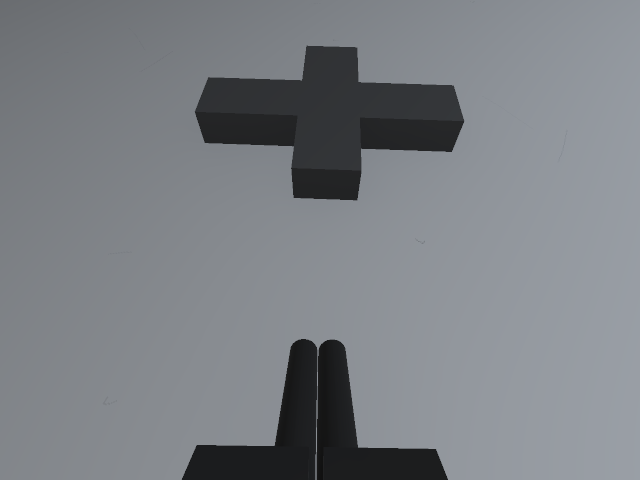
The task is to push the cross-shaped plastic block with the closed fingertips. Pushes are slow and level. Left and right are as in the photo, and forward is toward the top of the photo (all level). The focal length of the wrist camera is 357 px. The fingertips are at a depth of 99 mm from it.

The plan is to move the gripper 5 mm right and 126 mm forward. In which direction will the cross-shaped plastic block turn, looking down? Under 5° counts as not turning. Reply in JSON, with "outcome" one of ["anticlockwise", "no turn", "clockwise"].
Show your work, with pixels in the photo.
The push goes from (317, 363) to (329, 96).
In the photo, it goes mostly up.
The center of mass is at (328, 114). Projected to the push's height, it's at (329, 106).
The push's line passes through the center of mass.
Pushing up, through the center of mass, slides it with almost no turn.
Answer: {"outcome": "no turn"}

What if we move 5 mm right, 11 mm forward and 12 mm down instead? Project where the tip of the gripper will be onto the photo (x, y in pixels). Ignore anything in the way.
(334, 340)

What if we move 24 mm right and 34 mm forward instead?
(388, 258)

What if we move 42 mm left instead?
(165, 363)

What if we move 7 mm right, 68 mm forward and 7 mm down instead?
(335, 197)
